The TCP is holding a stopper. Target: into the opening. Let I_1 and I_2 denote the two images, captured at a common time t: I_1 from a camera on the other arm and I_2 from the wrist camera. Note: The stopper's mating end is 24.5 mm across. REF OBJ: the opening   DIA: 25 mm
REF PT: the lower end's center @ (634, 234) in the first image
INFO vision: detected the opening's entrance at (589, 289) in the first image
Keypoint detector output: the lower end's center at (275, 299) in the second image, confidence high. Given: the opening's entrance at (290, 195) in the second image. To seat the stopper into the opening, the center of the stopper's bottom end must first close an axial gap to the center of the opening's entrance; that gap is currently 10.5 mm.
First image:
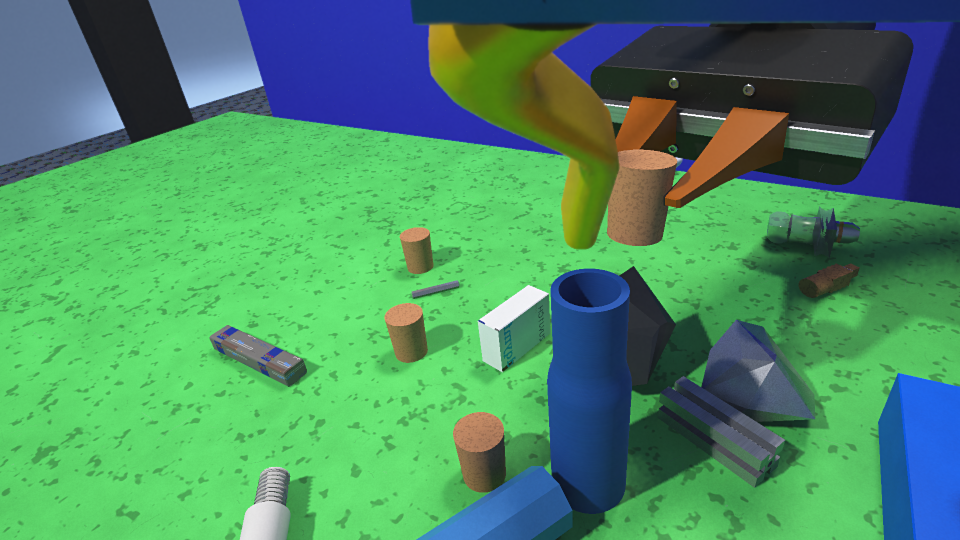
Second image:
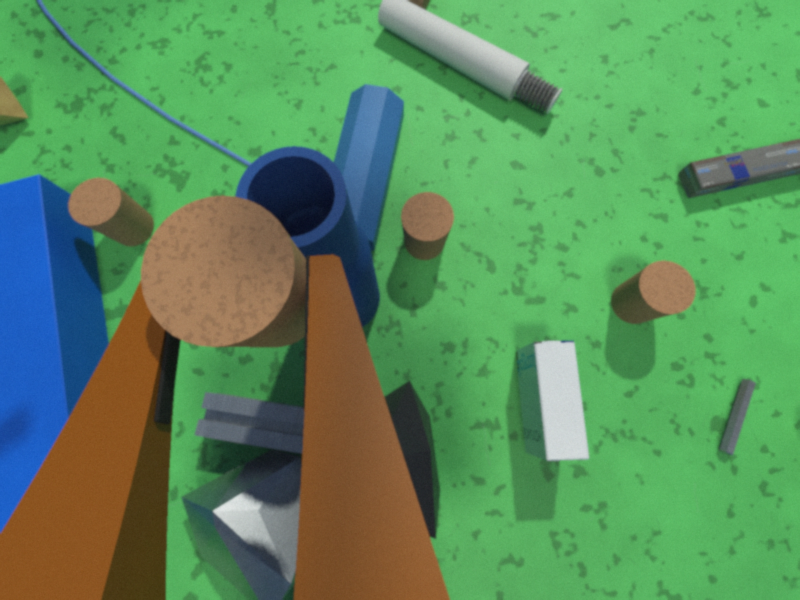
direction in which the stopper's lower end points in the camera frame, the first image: [0.03, 0.88, 0.48]
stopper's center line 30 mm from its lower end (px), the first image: (642, 166)
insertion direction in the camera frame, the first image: [0.10, 0.85, 0.52]
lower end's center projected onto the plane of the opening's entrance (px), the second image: (286, 309)
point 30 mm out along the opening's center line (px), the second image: (256, 131)
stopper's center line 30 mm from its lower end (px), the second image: (225, 273)
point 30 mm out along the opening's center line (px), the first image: (590, 222)
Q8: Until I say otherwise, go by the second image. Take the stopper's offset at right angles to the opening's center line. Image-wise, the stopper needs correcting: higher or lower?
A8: Higher
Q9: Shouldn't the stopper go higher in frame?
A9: Yes
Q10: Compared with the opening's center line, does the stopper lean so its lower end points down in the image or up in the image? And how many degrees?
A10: up, 5°
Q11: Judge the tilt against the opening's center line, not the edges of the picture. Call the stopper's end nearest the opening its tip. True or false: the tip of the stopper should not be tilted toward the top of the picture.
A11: True
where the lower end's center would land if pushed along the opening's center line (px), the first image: (633, 255)
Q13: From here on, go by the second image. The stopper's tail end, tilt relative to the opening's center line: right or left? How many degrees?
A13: left, 1°
